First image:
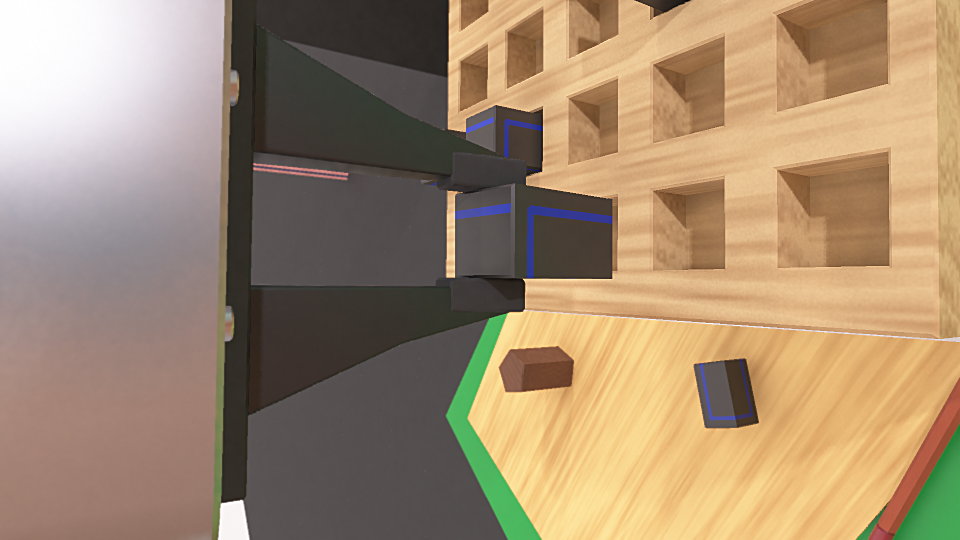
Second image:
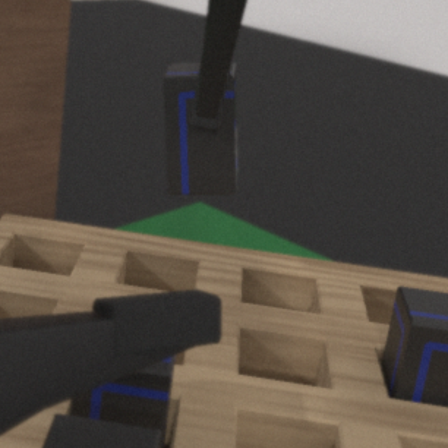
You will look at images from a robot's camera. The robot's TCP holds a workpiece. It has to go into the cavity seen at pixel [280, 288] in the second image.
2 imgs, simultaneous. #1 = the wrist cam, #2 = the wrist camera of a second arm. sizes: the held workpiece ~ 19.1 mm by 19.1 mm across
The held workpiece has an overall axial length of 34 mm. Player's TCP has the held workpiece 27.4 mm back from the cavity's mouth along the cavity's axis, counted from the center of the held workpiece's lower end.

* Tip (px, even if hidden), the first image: [582, 241]
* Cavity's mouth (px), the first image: [589, 236]
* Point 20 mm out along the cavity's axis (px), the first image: [540, 232]
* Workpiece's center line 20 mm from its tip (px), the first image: [526, 236]
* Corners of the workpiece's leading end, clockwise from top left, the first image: [555, 209], [611, 202], [611, 276], [555, 276]
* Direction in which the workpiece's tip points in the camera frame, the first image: [0.75, 0.02, 0.66]
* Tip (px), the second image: [203, 183]
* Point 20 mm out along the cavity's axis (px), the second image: [290, 225]
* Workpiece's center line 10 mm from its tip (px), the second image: [202, 150]
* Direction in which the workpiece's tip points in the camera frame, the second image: [0.04, 0.96, 0.27]
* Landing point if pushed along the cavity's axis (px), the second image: [192, 268]
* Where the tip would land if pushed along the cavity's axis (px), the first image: [655, 245]

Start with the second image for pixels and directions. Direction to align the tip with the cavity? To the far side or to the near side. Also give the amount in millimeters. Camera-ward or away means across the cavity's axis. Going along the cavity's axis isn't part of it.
3 mm to the near side

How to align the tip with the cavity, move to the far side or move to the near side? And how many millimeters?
3 mm to the near side

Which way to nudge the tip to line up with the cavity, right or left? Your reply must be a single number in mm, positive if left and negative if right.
-26

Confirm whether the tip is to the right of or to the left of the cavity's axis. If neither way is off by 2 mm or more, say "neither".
Left

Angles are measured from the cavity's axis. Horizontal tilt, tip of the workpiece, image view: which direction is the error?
Right

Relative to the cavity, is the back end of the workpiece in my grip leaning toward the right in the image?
No

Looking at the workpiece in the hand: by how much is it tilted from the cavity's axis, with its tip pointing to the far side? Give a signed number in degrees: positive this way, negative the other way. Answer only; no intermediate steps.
0

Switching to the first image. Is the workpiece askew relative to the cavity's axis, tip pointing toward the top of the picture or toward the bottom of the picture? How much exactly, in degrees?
1 degree down

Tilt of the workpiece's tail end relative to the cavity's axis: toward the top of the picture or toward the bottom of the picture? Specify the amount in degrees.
1 degree up
